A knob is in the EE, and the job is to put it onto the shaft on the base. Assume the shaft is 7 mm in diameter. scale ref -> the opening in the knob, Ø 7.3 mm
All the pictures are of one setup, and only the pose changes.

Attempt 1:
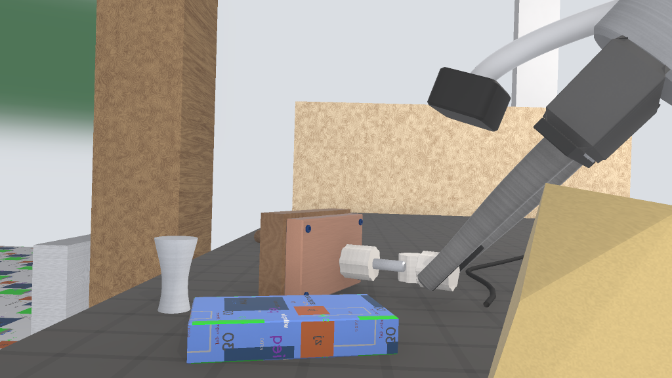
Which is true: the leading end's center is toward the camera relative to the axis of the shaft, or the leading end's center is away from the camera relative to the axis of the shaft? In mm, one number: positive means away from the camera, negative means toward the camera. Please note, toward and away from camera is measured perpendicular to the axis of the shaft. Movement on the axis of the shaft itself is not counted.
-1.4
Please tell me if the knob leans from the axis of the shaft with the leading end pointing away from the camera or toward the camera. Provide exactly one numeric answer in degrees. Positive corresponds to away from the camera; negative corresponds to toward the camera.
4.8
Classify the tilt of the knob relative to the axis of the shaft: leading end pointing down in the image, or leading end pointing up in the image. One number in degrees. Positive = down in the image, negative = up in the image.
-1.1
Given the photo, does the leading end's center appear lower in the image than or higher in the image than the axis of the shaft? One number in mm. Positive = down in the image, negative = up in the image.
0.1
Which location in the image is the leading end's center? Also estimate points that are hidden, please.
(422, 268)
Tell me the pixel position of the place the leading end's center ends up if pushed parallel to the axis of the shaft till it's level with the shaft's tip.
(404, 266)

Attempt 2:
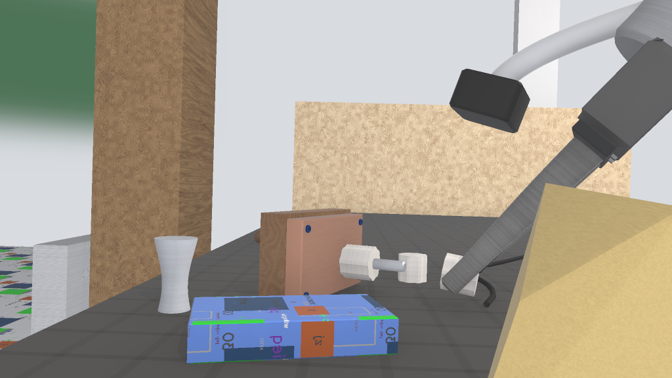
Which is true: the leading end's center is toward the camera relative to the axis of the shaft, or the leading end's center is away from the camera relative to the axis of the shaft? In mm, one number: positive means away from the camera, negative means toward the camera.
0.0
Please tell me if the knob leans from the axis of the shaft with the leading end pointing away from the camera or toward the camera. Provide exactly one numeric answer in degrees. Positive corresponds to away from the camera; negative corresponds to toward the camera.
-8.4
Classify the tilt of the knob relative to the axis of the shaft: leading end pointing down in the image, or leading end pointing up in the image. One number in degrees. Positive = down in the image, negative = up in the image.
-7.1
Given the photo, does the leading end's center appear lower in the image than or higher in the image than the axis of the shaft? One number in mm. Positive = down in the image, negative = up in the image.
0.0
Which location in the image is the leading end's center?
(443, 270)
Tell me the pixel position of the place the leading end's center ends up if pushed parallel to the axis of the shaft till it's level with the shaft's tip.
(405, 266)

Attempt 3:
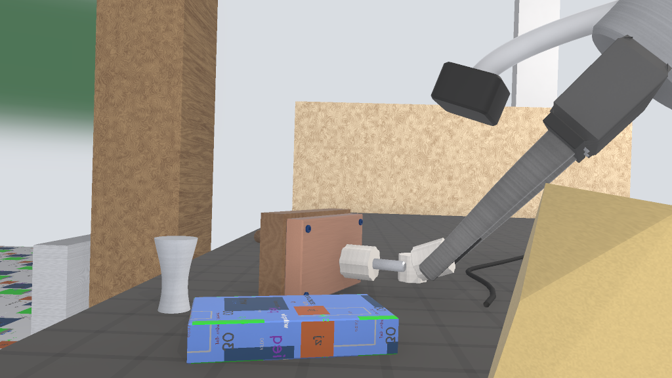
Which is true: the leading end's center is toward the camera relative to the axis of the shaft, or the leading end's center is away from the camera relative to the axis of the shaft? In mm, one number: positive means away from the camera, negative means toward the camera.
4.5
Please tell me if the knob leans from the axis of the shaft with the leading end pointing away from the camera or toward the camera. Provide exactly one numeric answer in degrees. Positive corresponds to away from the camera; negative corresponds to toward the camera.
3.9
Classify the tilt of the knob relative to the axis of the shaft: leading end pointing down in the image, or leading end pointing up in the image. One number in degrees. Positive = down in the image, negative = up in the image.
20.4
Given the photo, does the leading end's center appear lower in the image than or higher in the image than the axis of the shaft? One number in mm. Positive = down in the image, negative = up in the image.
-2.7
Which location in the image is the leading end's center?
(418, 263)
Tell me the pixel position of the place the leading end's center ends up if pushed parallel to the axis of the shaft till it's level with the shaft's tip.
(407, 262)

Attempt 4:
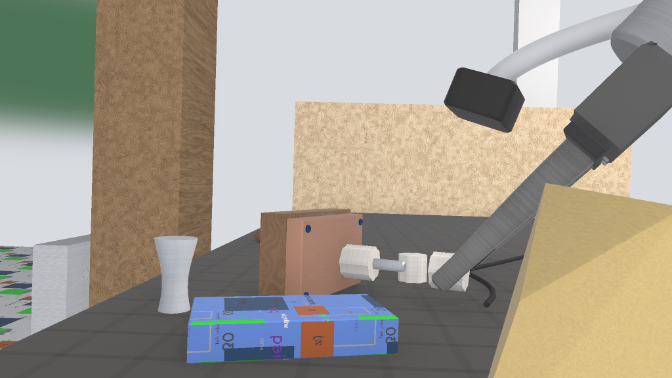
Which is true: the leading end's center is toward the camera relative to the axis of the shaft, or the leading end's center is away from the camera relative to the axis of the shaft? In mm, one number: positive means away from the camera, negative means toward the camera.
0.0
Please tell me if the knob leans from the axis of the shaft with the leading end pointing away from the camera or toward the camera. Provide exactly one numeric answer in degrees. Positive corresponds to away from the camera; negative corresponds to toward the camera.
0.0
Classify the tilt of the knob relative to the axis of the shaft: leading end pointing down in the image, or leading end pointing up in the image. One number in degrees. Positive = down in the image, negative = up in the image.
0.0
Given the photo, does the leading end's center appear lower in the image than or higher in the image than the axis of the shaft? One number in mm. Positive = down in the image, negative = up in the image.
0.0
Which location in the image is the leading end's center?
(432, 269)
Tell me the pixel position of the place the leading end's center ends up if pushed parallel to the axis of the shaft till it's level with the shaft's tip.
(405, 266)

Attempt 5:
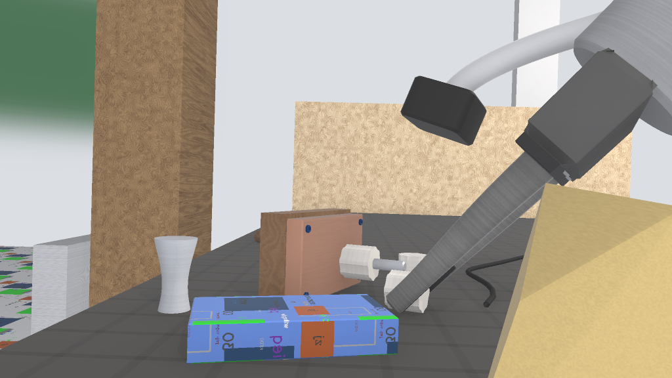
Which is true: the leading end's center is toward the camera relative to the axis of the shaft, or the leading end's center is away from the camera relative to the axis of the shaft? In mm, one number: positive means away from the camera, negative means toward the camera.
-26.4
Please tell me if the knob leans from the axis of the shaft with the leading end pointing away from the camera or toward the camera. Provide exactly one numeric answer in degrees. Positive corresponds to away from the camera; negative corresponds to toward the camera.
-0.2
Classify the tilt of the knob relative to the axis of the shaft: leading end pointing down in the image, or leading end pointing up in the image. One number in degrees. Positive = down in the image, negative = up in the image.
0.0
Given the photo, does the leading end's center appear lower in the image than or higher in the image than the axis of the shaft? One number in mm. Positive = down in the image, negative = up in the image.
14.4
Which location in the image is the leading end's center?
(390, 288)
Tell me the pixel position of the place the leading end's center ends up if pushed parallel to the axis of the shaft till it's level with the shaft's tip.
(389, 288)

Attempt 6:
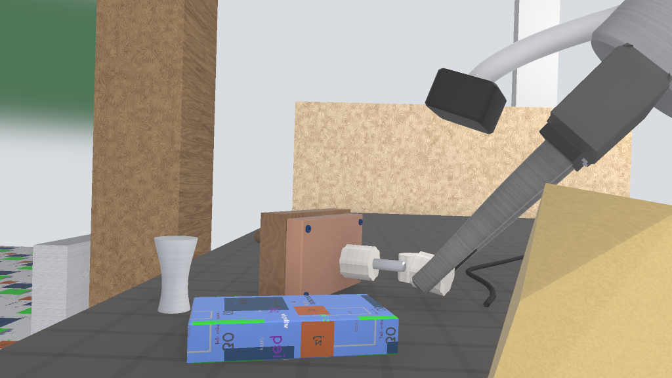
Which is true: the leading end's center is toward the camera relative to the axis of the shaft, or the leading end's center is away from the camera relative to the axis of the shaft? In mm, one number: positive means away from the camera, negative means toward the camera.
-3.9
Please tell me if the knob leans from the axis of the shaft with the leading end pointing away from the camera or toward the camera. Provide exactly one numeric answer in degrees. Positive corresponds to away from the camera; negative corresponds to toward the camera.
6.4
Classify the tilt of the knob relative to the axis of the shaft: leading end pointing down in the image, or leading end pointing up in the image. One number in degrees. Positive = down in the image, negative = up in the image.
-9.2
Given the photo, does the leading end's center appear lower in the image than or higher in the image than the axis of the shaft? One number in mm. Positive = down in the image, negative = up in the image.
0.6
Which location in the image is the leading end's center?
(416, 268)
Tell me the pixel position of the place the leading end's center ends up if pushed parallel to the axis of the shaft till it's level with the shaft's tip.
(403, 267)

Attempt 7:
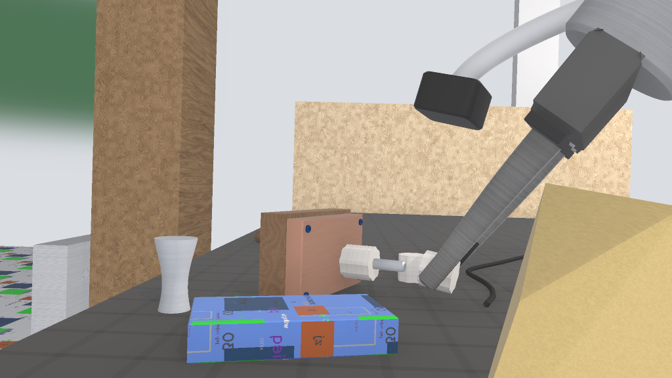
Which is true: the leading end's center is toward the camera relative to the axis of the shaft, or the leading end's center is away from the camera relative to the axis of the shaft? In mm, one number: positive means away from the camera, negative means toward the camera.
2.5
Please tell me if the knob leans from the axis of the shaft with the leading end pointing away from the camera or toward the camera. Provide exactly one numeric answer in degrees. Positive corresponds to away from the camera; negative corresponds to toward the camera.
-1.8
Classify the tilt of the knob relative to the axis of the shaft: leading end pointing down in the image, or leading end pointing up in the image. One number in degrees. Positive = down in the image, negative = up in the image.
-8.9
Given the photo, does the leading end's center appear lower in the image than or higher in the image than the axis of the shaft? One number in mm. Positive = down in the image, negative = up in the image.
-0.8
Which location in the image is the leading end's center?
(423, 267)
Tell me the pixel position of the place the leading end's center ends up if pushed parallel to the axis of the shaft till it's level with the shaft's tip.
(406, 265)

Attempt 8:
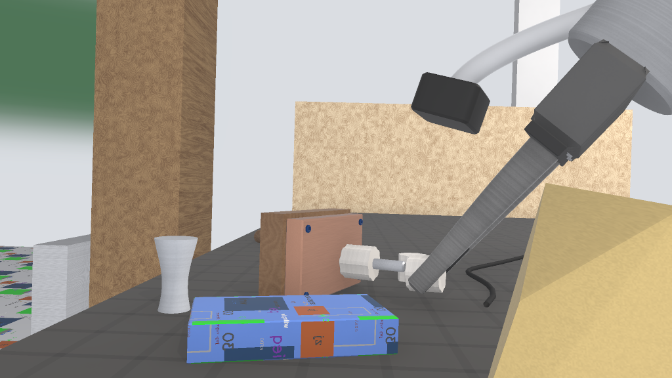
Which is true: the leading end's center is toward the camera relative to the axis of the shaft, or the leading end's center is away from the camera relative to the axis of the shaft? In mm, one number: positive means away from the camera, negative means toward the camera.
-2.3
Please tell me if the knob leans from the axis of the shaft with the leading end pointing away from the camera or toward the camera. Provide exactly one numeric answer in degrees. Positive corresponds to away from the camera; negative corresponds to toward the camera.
-1.0
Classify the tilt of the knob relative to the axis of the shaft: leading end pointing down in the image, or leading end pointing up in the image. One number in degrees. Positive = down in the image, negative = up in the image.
3.2
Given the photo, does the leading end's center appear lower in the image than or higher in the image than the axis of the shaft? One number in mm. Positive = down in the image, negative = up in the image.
3.3
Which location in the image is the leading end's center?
(409, 272)
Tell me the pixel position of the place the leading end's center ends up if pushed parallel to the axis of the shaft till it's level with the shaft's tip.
(403, 271)
